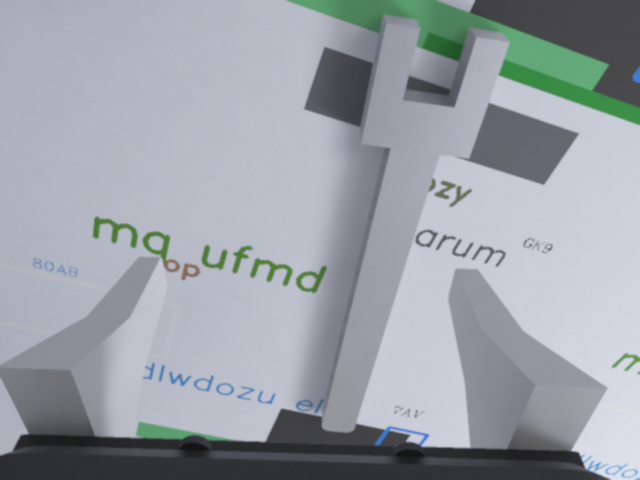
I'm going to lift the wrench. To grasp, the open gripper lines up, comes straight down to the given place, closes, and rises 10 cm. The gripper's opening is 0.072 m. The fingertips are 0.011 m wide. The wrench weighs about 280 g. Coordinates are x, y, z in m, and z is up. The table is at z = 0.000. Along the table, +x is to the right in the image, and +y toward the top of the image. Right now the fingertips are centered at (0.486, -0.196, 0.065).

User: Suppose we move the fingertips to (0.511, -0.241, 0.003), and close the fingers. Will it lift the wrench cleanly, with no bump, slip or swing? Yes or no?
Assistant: Yes

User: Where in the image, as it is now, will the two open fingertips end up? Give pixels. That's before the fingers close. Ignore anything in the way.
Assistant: (287, 257) and (469, 264)

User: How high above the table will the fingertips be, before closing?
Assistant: 0.003 m

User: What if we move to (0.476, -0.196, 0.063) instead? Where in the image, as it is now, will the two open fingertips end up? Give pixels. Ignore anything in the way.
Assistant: (128, 267) and (411, 277)

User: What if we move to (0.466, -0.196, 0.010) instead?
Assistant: (144, 164) and (360, 172)

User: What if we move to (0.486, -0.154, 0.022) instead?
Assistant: (175, 47) and (444, 59)
